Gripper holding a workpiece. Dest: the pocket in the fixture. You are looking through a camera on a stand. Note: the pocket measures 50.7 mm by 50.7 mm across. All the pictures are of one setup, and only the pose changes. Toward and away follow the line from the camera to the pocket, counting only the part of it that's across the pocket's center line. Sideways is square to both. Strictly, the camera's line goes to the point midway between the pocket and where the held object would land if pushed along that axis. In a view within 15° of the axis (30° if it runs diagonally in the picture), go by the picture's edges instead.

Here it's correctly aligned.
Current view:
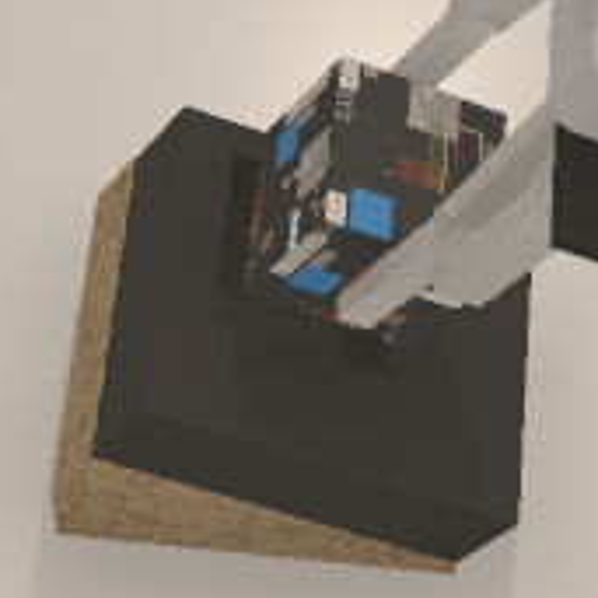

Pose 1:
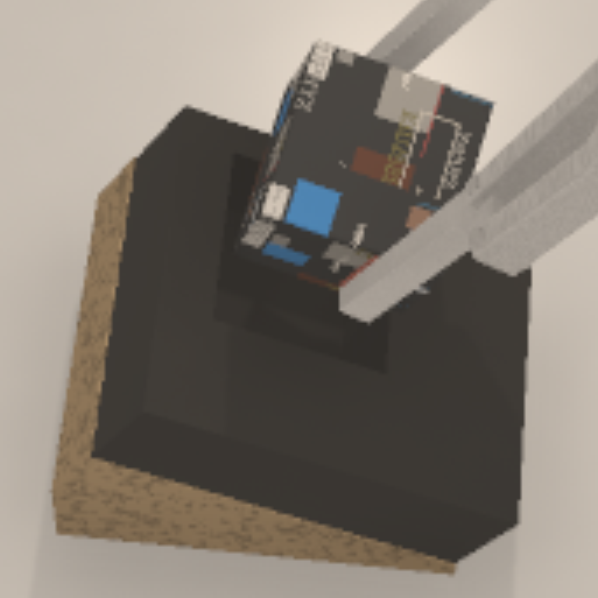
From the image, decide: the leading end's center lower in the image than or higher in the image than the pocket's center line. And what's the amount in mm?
6.1 mm higher
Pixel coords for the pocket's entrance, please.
[308, 262]
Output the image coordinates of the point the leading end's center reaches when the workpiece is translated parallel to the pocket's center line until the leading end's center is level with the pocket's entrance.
[321, 220]
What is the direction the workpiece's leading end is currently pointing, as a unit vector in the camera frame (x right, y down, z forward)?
[-0.16, 0.28, 0.95]

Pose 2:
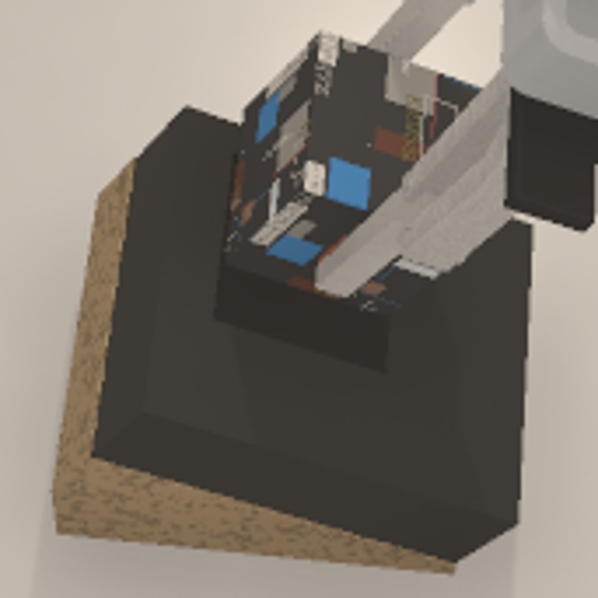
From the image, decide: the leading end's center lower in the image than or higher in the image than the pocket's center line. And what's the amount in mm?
9.0 mm higher
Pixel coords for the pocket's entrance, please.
[308, 262]
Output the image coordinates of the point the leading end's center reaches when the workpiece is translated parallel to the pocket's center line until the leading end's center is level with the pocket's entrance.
[307, 218]
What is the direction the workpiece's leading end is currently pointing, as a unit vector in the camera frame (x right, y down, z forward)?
[-0.43, 0.45, 0.78]

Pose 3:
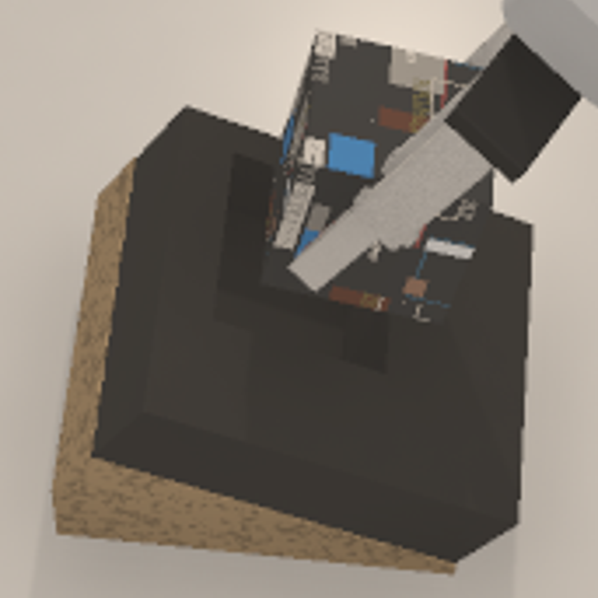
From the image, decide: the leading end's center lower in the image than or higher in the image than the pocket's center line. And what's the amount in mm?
3.3 mm lower
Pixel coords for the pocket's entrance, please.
[308, 262]
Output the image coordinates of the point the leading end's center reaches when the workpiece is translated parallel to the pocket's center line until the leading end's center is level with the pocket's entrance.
[322, 266]
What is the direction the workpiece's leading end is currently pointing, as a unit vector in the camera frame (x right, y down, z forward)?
[-0.22, 0.69, 0.69]

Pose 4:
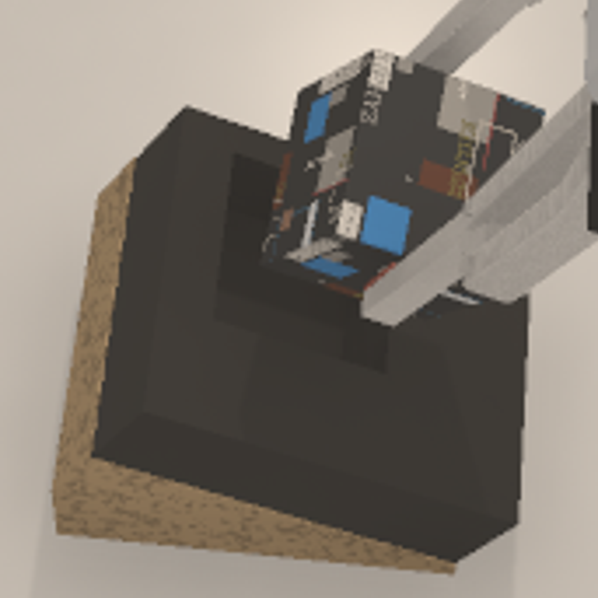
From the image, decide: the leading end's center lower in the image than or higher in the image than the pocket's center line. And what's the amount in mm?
2.0 mm higher
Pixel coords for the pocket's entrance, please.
[308, 262]
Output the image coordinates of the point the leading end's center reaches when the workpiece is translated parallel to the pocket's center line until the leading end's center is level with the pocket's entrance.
[307, 253]
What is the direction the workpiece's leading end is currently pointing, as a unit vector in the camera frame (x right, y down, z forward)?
[-0.39, 0.23, 0.89]

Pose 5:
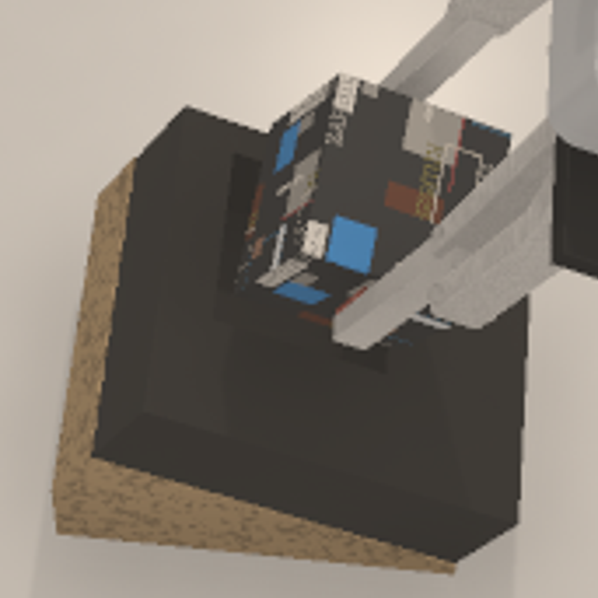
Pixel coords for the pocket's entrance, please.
[308, 262]
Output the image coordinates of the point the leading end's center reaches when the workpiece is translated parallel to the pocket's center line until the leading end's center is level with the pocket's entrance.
[300, 267]
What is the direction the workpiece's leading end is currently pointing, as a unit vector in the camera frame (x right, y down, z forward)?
[-0.36, 0.30, 0.88]

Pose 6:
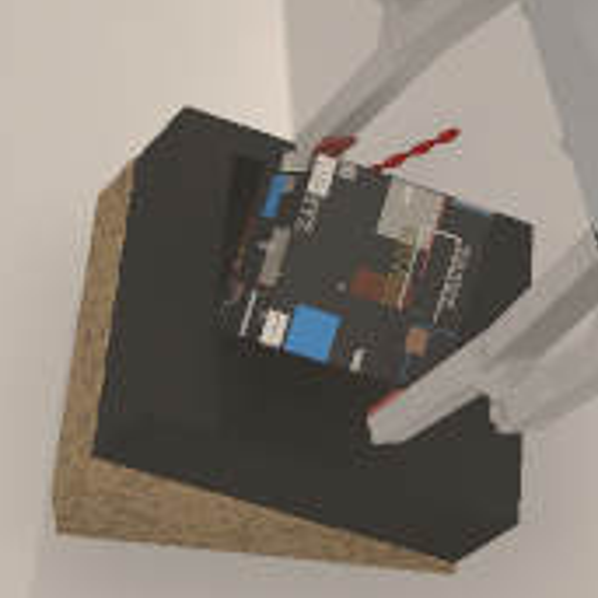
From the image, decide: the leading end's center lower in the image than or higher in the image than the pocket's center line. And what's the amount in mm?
3.9 mm lower
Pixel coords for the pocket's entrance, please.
[308, 262]
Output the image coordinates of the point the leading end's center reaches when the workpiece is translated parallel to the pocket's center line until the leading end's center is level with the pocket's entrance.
[303, 286]
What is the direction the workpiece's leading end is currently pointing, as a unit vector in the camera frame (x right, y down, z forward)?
[-0.24, 0.02, 0.97]

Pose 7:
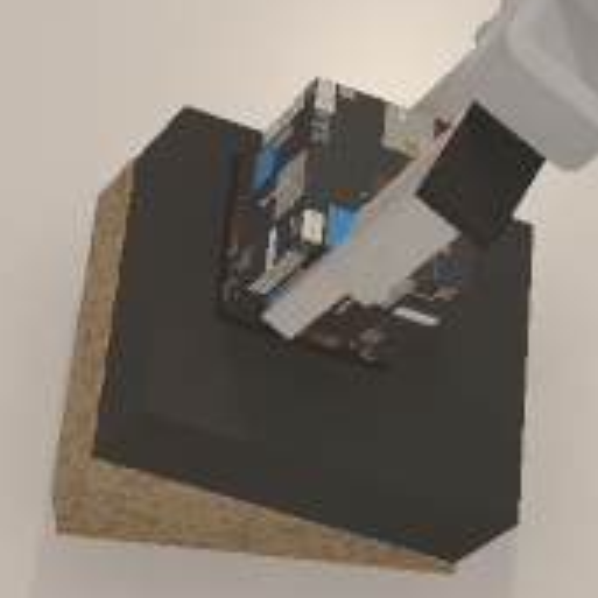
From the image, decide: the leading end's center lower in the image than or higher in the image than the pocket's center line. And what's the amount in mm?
0.1 mm higher
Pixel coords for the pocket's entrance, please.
[308, 262]
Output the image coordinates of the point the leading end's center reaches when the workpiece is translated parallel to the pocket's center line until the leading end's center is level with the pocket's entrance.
[308, 262]
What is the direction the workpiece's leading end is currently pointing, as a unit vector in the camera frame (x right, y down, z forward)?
[-0.43, 0.46, 0.77]
